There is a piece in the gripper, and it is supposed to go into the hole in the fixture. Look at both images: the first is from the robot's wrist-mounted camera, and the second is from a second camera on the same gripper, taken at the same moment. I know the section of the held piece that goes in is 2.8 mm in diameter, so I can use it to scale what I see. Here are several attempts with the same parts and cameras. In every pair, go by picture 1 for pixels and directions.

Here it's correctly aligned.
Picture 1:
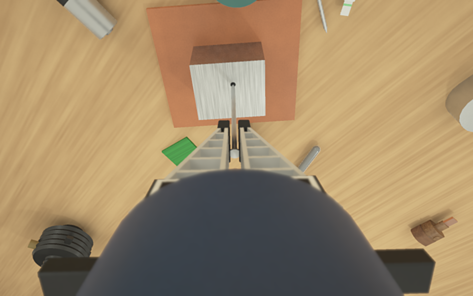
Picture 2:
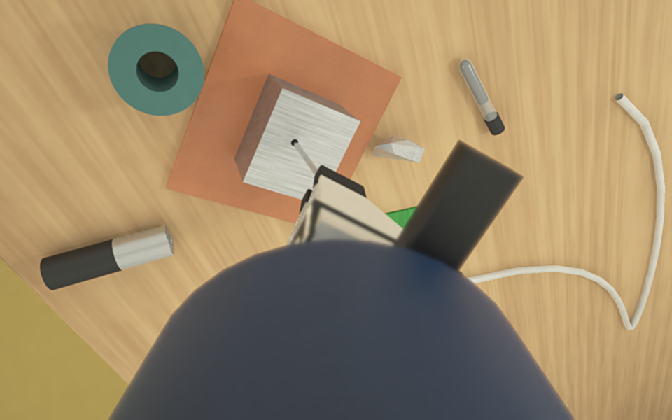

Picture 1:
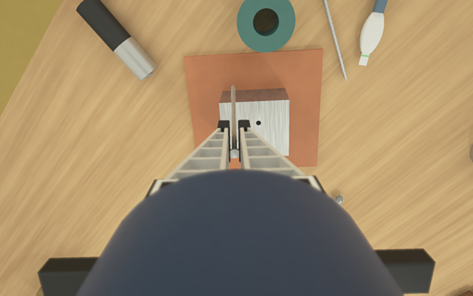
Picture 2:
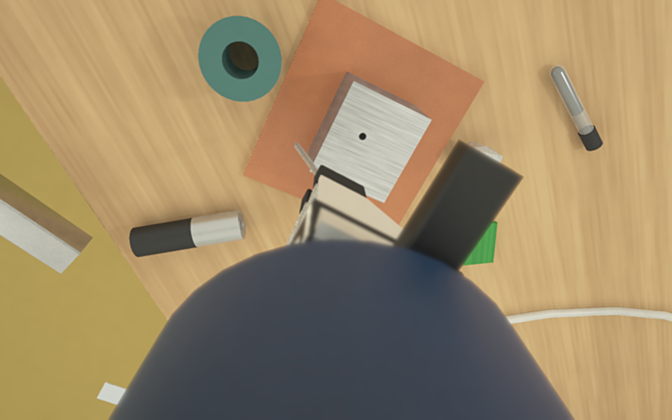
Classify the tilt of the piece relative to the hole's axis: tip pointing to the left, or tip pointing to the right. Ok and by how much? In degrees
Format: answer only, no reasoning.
Left, 4 deg
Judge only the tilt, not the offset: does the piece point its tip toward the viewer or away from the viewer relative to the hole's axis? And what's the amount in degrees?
Toward, 14 deg
